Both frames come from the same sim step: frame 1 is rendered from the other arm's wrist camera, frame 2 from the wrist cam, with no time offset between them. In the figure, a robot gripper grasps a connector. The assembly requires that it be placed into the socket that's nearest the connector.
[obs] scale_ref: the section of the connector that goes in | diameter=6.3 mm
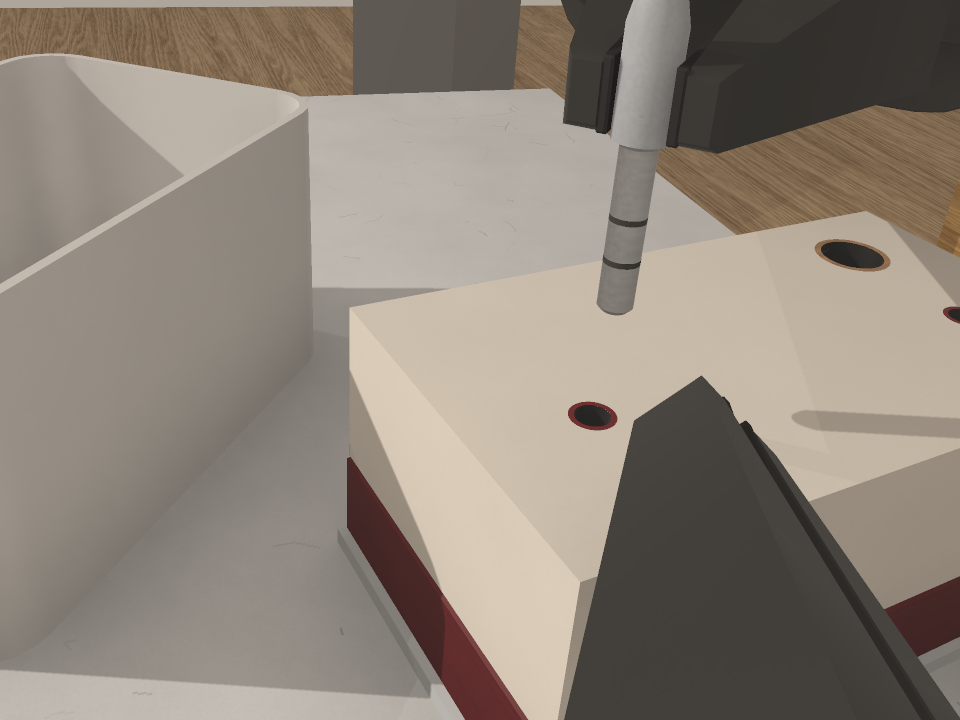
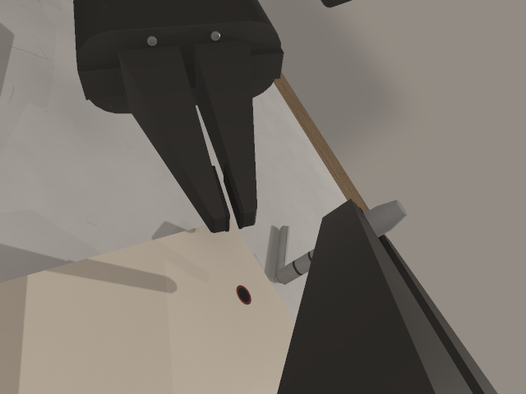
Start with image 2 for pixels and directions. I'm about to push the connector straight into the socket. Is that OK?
No. Move the connector 2.2 mm toward the top of the picture and 2.8 mm to the far side. Then guide it straight in.
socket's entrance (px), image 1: [592, 415]
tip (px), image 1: [614, 309]
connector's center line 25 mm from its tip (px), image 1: [635, 170]
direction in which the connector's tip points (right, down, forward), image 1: [-0.07, 0.87, 0.49]
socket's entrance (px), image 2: [243, 294]
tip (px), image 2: [280, 278]
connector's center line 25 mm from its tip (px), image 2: [331, 248]
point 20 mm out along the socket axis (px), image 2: [279, 272]
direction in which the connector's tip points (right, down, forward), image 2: [-0.74, 0.52, 0.42]
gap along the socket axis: 20.2 mm
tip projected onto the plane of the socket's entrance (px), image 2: [243, 301]
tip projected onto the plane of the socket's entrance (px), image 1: [598, 406]
